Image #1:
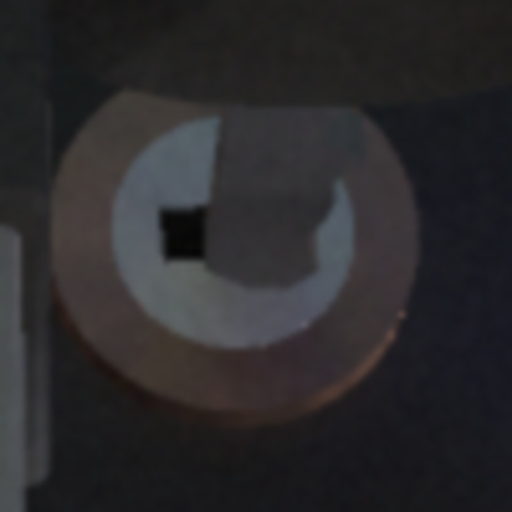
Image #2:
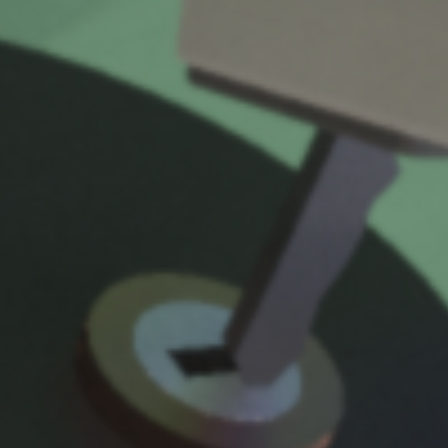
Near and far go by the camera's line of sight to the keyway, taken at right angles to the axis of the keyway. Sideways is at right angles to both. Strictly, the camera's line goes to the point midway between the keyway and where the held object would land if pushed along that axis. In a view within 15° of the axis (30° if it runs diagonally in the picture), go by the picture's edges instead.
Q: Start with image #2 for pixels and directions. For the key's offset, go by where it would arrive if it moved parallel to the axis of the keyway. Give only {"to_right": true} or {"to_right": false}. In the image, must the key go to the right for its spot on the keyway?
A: {"to_right": false}

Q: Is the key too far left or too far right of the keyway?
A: right

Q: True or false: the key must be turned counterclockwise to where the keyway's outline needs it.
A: True

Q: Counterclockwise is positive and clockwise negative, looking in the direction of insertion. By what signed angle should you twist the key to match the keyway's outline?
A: +4°

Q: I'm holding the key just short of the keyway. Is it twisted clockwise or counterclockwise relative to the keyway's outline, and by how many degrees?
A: Clockwise, 4 degrees.
